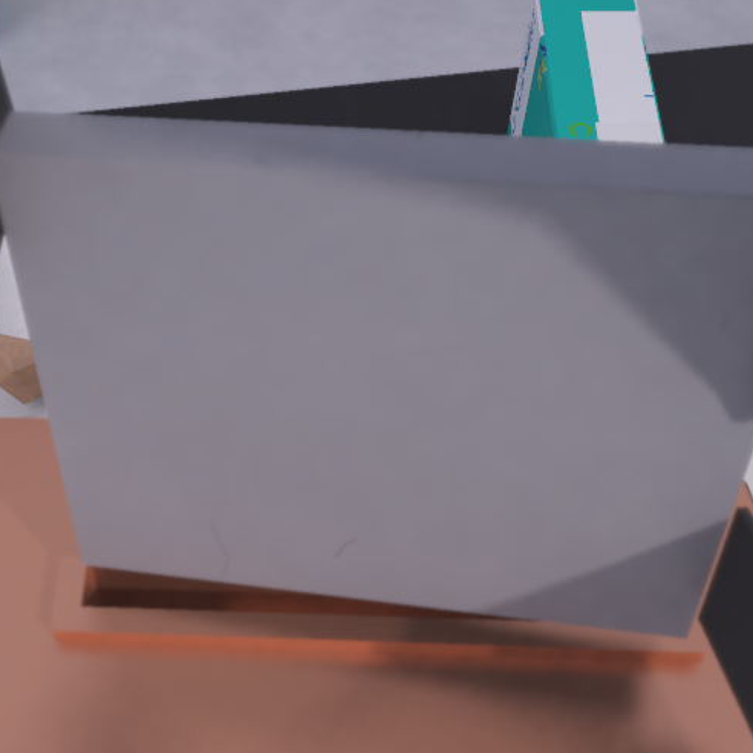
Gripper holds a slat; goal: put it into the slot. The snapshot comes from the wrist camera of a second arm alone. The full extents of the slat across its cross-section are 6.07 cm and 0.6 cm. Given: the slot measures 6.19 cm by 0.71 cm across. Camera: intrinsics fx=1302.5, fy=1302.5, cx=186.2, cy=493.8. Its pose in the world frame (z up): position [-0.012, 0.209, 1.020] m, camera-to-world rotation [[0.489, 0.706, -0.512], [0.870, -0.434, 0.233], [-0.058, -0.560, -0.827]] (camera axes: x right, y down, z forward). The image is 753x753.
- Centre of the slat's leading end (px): [374, 578]
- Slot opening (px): [372, 586]
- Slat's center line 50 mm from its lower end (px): [389, 165]
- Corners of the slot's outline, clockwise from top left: [88, 549], [666, 566], [676, 625], [81, 606]
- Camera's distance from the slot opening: 14.0 cm
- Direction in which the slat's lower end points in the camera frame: [0.08, 0.66, 0.75]
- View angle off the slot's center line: 30°
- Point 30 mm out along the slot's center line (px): [393, 414]
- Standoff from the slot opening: 5.0 mm
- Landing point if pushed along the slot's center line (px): [371, 601]
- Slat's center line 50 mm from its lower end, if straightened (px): [417, 220]
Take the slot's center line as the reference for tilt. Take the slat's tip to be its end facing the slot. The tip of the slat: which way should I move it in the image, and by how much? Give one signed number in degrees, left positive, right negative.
3°
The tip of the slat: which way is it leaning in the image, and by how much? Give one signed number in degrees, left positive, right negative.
-3°
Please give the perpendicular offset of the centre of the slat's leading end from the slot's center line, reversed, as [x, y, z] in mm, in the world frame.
[-1.5, 1.2, 0.0]
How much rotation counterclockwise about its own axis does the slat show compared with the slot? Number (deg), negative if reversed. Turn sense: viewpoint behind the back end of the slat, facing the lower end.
-8
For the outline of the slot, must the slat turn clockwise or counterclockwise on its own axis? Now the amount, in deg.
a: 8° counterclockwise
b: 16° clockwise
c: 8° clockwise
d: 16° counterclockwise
a
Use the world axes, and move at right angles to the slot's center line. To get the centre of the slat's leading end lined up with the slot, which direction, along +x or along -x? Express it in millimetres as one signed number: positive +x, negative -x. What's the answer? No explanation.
-1.5
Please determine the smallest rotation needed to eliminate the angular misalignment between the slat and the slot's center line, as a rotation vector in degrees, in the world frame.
[2, 7, 0]
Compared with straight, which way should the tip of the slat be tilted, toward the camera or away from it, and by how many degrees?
Away from the camera, 7°
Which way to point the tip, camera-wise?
Away from the camera.
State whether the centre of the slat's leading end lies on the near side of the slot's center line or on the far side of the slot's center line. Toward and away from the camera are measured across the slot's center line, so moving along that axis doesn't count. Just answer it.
Near side
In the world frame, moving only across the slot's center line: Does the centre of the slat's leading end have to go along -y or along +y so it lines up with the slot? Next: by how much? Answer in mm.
+y, 1.2 mm
